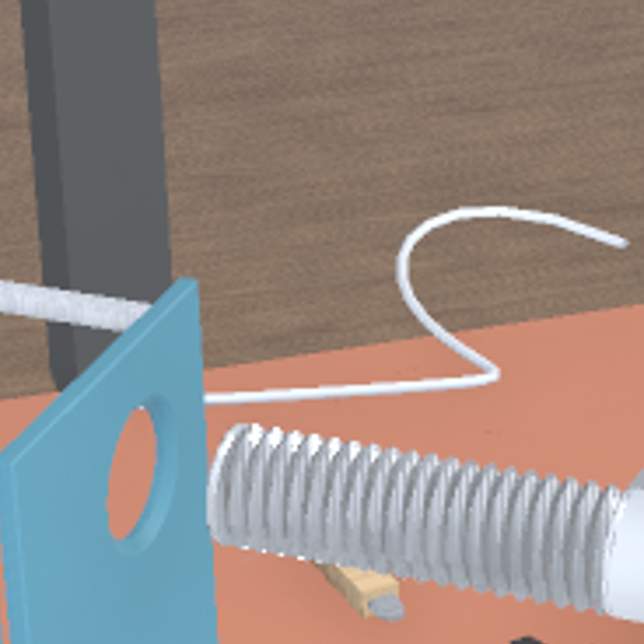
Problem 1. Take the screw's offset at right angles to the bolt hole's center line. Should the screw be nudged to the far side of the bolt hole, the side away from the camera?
No

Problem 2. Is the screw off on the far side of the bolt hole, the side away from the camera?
Yes

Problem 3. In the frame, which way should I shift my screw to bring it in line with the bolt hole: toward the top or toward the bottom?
bottom

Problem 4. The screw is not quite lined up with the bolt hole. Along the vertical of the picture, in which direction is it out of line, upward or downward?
Upward
